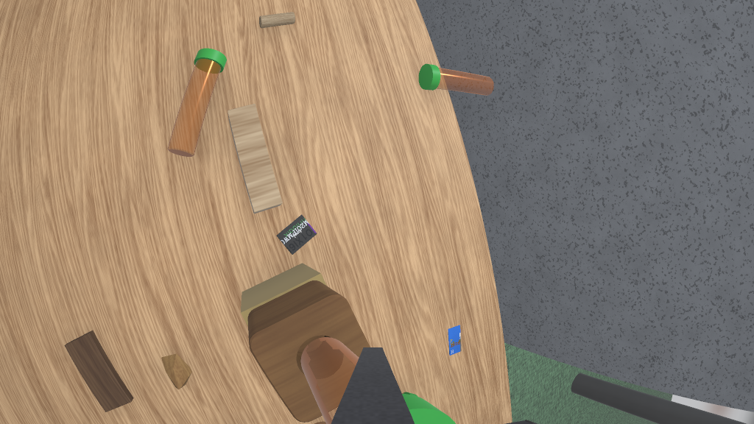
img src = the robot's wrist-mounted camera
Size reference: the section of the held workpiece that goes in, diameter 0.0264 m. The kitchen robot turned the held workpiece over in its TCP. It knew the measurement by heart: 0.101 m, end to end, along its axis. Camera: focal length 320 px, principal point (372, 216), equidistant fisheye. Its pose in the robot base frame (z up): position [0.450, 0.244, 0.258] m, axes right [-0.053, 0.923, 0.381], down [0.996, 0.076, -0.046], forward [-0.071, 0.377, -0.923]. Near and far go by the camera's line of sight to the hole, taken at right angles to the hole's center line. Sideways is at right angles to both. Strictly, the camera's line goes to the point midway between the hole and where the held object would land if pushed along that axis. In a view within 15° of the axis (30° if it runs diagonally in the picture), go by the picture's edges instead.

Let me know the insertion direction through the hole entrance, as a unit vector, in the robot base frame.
[0.00, 0.00, -1.00]
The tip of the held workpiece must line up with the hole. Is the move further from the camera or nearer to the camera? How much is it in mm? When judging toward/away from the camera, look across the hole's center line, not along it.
further, 3.7 mm
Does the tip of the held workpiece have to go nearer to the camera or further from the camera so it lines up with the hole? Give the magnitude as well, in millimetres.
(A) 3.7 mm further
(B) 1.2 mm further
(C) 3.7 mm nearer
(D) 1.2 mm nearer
A
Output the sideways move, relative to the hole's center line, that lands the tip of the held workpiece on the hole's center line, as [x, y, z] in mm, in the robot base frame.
[4.0, 0.6, 0.0]
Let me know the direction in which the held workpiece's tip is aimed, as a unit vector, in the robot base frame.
[0.11, 0.06, -0.99]
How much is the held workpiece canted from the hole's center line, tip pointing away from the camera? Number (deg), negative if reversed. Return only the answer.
+7
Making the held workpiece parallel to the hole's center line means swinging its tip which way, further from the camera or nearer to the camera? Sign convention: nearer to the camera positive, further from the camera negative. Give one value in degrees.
+7
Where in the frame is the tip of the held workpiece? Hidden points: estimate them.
(325, 360)
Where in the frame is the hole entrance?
(320, 357)
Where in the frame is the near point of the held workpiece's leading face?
(313, 342)
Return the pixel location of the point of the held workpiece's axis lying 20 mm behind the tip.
(333, 371)
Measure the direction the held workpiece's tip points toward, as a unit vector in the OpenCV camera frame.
[-0.33, 0.16, 0.93]
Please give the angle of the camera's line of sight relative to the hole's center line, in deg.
26°
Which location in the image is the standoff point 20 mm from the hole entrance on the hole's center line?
(329, 371)
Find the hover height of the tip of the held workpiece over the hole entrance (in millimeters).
14.1 mm
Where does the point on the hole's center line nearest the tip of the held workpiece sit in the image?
(326, 367)
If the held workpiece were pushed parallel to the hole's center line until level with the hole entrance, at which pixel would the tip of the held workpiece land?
(319, 351)
